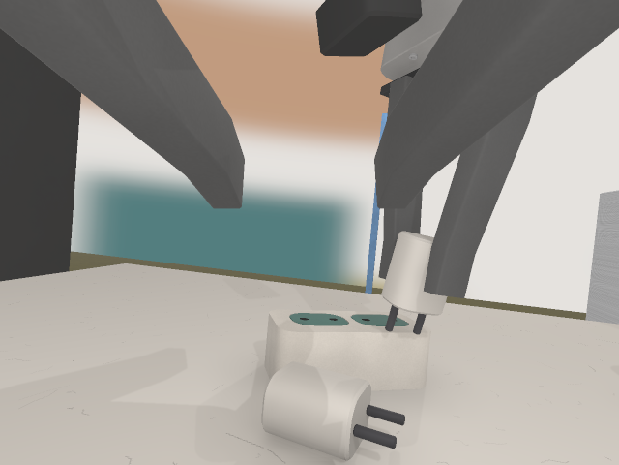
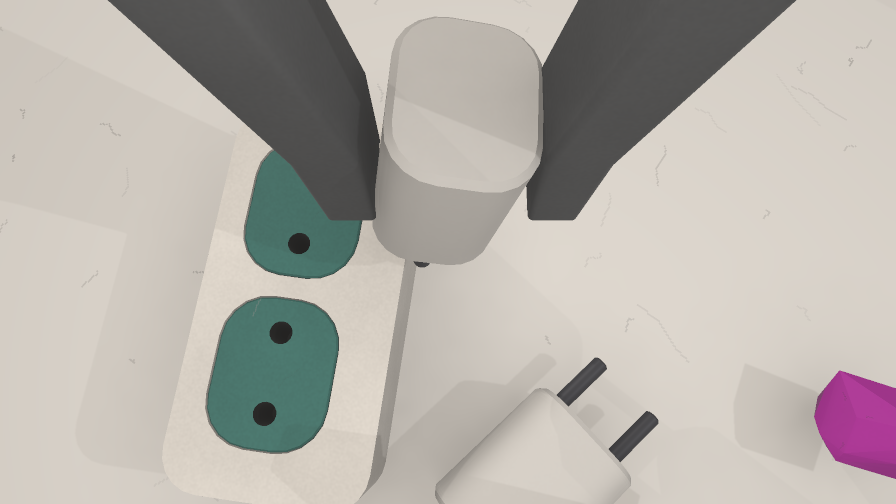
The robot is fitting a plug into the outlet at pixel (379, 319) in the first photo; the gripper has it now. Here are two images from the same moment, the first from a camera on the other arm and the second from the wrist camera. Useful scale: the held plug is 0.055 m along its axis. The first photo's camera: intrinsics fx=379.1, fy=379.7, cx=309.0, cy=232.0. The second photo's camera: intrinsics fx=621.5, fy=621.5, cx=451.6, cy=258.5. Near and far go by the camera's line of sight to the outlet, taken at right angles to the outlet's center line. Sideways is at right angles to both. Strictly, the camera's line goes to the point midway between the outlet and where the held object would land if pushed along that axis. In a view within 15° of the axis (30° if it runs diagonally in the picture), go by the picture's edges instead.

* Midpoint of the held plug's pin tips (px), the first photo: (402, 331)
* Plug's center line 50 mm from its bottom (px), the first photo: (428, 248)
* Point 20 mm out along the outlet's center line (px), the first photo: (382, 289)
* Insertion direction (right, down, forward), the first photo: [-0.09, 1.00, 0.03]
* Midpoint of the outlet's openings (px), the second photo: (306, 207)
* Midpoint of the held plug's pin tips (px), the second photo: (424, 223)
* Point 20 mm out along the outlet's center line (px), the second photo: (285, 178)
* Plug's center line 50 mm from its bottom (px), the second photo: (462, 114)
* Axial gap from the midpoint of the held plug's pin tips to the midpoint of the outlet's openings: 2 mm
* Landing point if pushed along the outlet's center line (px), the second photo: (425, 225)
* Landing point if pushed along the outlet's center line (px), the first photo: (402, 334)
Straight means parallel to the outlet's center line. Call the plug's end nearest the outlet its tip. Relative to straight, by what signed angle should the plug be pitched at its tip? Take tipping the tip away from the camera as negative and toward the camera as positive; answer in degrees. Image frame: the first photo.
+4°
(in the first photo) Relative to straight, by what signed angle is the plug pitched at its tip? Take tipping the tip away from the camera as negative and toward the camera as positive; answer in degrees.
-4°
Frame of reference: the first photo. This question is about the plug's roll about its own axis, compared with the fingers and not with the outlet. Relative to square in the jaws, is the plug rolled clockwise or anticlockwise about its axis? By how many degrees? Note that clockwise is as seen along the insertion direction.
Clockwise, 4 degrees
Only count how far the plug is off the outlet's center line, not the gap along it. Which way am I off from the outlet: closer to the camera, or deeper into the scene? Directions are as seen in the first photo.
Closer to the camera.
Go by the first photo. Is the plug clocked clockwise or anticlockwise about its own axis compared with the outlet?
Anticlockwise
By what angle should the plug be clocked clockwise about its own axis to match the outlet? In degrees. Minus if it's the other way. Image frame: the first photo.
4
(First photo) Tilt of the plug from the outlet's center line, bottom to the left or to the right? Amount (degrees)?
Left, 10 degrees
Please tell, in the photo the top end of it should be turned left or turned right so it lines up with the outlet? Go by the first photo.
left
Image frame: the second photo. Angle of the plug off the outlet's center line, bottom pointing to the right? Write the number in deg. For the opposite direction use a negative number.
-11
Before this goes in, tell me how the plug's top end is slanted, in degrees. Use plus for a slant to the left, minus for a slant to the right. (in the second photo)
-11°
